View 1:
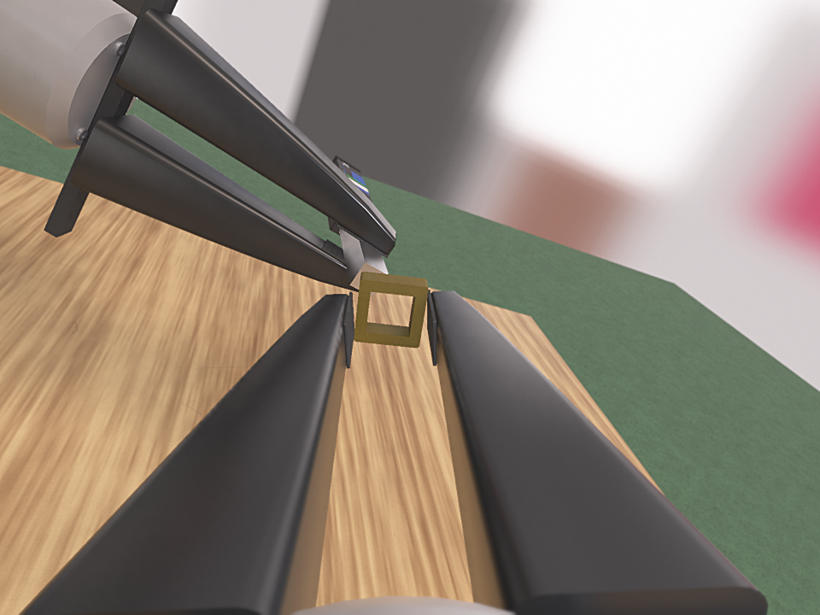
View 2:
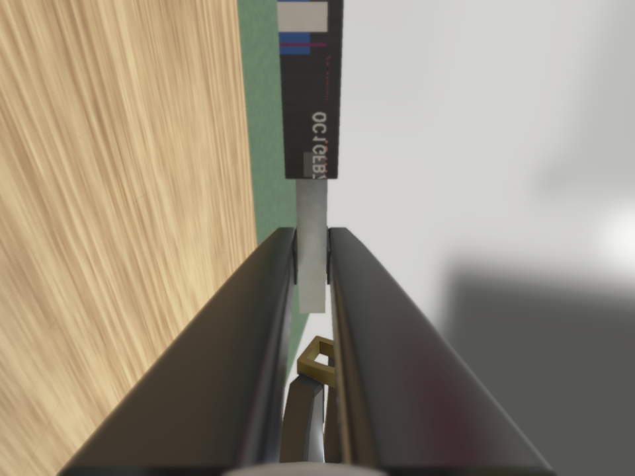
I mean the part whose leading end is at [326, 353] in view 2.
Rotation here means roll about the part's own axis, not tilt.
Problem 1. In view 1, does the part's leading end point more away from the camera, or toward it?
Away

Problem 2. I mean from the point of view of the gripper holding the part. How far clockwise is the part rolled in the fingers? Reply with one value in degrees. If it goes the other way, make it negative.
9
